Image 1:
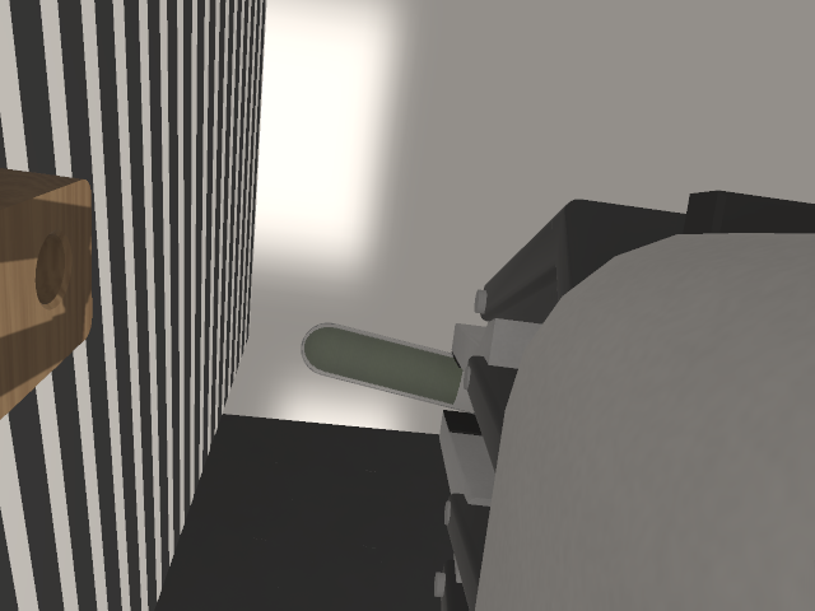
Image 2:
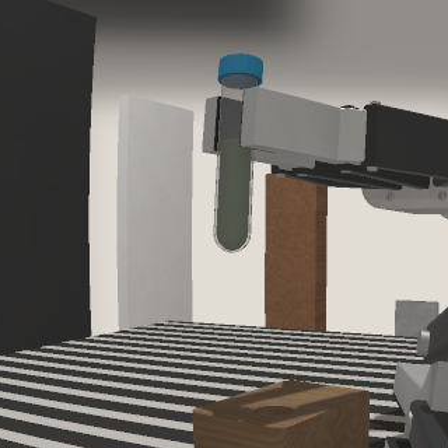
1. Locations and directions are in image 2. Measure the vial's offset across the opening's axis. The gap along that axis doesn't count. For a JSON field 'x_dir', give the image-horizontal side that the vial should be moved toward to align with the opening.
right
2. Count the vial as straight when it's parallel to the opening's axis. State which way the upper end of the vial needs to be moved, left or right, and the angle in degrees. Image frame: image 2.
Left, 1.6 degrees
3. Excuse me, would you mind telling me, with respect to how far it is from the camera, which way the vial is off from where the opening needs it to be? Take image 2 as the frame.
Too far from the camera
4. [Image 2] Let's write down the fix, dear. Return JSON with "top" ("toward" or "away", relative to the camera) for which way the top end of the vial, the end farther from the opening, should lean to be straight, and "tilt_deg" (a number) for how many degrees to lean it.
{"top": "toward", "tilt_deg": 10.1}
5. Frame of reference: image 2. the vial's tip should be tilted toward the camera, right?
no
